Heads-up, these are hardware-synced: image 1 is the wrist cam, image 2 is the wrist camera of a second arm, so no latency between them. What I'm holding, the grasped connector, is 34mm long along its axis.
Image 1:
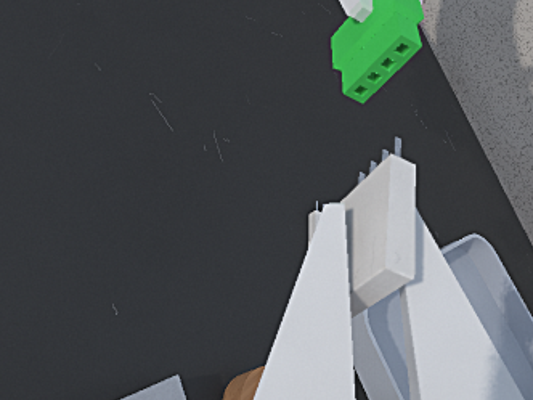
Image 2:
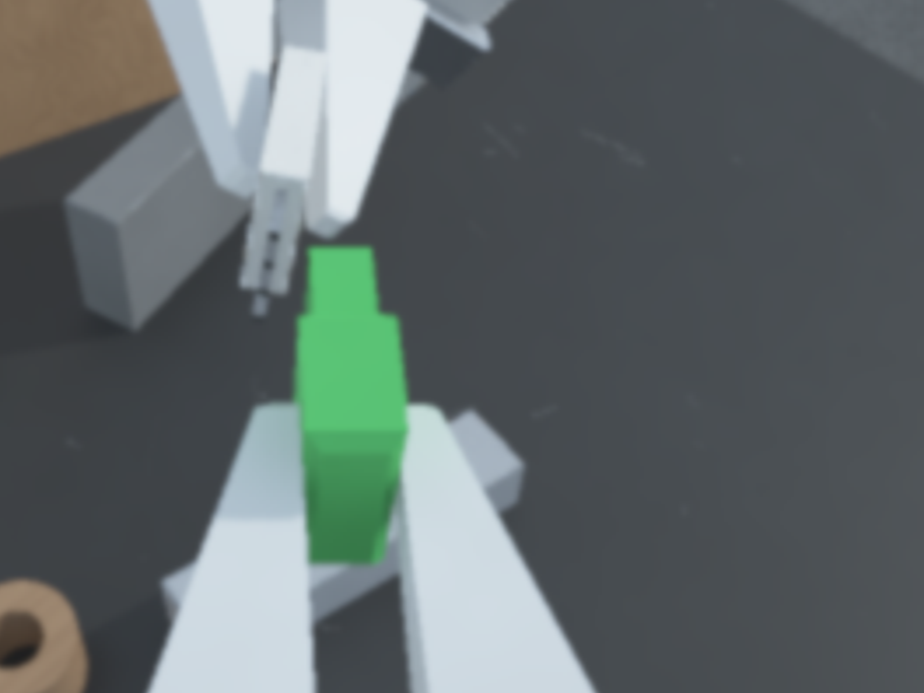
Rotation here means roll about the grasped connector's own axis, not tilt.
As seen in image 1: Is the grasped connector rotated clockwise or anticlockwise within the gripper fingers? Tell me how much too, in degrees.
29° clockwise

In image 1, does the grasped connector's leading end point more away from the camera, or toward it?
away

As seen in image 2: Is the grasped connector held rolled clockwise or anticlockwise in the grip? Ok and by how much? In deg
29° anticlockwise

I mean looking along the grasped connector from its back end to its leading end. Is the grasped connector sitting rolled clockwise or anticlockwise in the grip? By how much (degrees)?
29° clockwise
